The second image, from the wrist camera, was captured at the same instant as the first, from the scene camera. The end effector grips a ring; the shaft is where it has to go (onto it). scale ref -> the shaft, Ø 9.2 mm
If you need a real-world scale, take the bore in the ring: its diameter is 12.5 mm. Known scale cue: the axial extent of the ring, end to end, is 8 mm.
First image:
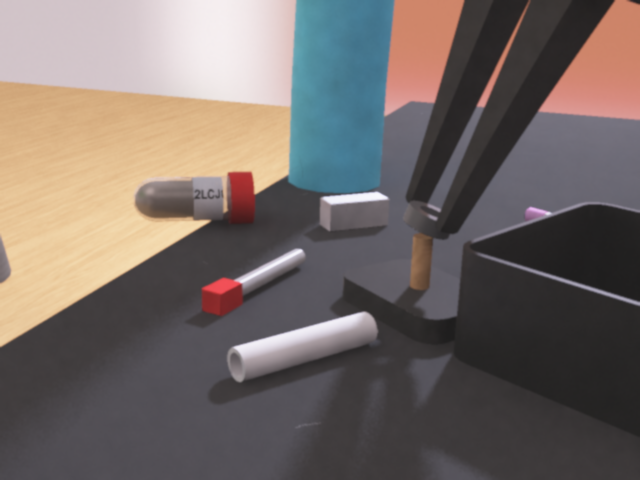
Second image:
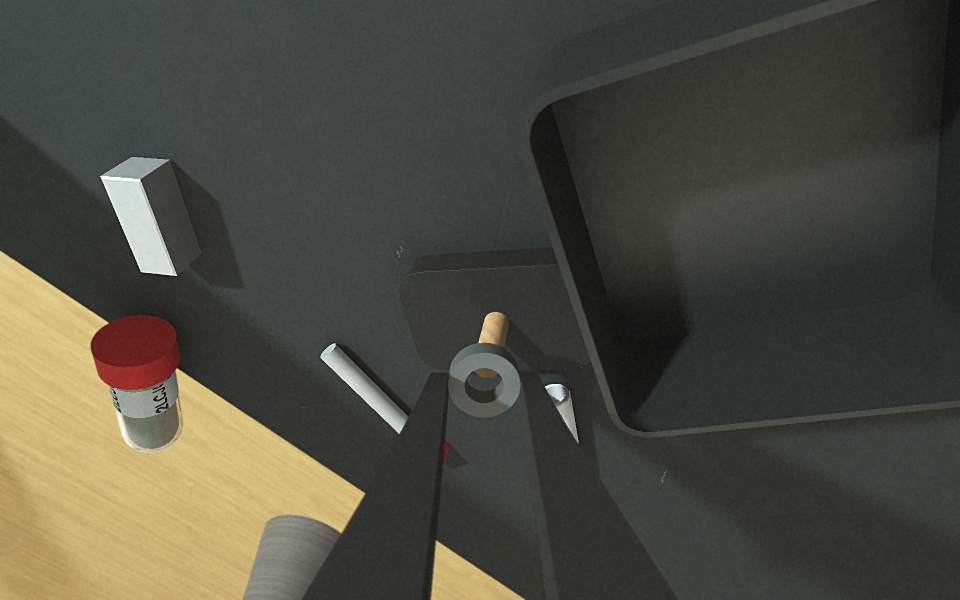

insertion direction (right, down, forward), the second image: [0.17, -0.59, 0.79]
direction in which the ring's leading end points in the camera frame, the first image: [-0.37, 0.87, 0.33]
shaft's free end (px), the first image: (423, 236)
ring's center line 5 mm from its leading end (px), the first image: (430, 218)
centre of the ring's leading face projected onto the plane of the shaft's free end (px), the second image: (485, 365)
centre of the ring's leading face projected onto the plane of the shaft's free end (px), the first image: (424, 236)
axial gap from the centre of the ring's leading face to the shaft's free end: 3.9 mm
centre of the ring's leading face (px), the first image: (425, 227)

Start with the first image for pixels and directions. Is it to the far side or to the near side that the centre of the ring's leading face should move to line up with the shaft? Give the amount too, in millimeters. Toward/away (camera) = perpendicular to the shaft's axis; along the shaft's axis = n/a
0.4 mm to the near side
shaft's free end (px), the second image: (485, 367)

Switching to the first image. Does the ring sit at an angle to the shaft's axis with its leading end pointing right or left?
left

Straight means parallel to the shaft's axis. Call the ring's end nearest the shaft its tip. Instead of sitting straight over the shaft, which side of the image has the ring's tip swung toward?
Left
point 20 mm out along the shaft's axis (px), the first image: (426, 194)
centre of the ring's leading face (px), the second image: (484, 373)
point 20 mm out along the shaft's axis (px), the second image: (475, 412)

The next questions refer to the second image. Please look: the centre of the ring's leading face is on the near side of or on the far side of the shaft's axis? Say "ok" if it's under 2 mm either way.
ok

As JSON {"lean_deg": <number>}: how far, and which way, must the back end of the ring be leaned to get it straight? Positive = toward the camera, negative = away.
{"lean_deg": -18.6}

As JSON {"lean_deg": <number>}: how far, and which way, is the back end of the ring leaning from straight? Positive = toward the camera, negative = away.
{"lean_deg": 18.6}
